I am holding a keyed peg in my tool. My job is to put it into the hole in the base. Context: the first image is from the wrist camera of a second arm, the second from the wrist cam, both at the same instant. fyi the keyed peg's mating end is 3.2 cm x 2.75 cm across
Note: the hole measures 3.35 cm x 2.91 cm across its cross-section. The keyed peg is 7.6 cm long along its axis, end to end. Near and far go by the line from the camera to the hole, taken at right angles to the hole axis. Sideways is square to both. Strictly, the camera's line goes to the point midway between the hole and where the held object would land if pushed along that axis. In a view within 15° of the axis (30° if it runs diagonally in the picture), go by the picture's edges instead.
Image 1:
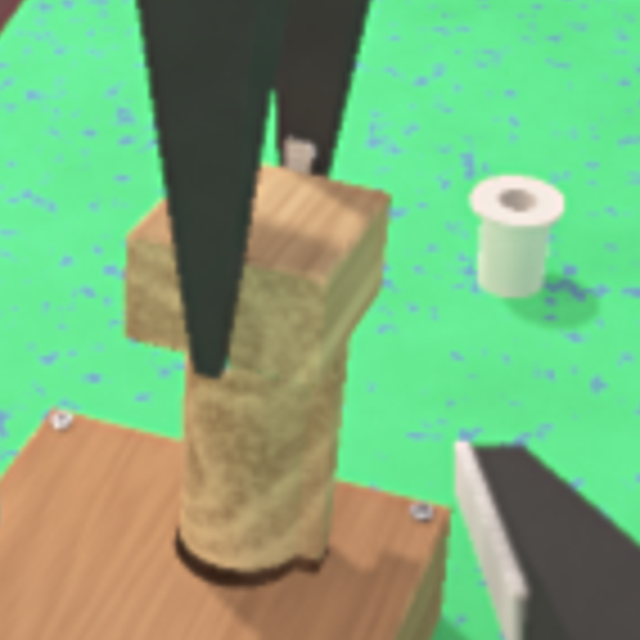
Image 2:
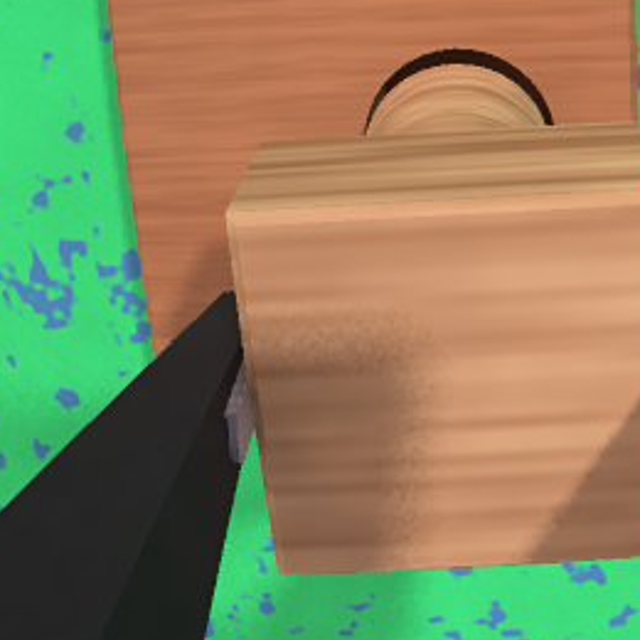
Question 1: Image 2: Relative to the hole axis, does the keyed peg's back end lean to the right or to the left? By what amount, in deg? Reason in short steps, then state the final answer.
Leading end at x=457, y=155
50 mm back along its center line: x=458, y=289
If it were straight, that would be at x=409, y=278
The difference has a component of 49.0 px to the right
At about 9.08 px/mm, that's 49.0 / 9.08 = 5.4 mm
Its back end leans asin(5.4 / 50) = 6° that way, so its leading end points to the left
So: 6 deg right

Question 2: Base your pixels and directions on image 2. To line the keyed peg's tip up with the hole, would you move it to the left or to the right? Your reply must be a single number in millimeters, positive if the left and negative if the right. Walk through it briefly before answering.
Leading end at x=457, y=155, hole at x=459, y=143
Gap along the axis ≈ 4.0 mm
Pushed straight in, it lands at x=460, y=147
Its miss has a component of 2.0 px to the right
Scale that way ≈ 6.64 px/mm
Offset = 2.0 / 6.64 = 0.3 mm
So: 0.3
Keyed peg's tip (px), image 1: x=244, y=527
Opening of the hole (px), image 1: x=241, y=540
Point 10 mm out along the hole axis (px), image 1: x=240, y=506
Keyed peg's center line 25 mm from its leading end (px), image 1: x=249, y=433
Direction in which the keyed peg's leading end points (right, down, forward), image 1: [-0.06, 0.82, 0.57]
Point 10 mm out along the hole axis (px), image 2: x=452, y=161
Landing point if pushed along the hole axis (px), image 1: x=244, y=541

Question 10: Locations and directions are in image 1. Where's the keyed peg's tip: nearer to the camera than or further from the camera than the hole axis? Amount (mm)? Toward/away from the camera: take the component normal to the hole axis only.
0.3 mm nearer
